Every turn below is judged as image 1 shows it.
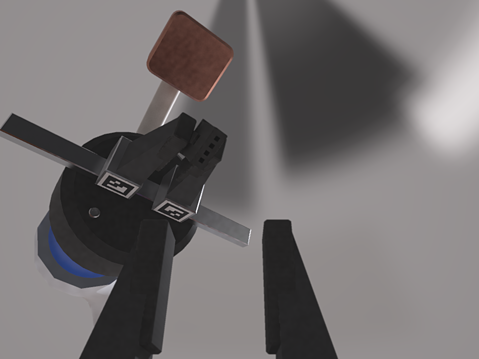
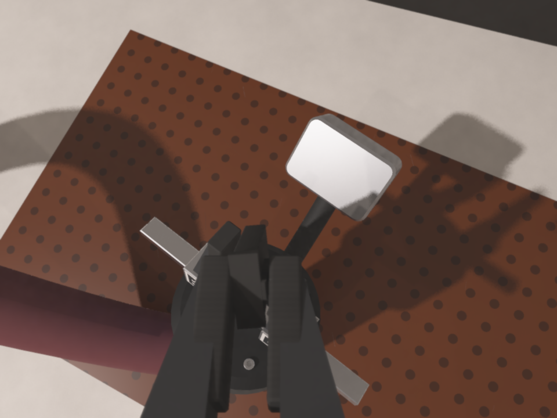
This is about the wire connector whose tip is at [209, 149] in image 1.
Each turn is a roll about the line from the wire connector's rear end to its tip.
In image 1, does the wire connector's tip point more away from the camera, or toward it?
Toward
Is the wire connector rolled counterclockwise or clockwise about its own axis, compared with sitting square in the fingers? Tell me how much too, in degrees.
5° clockwise
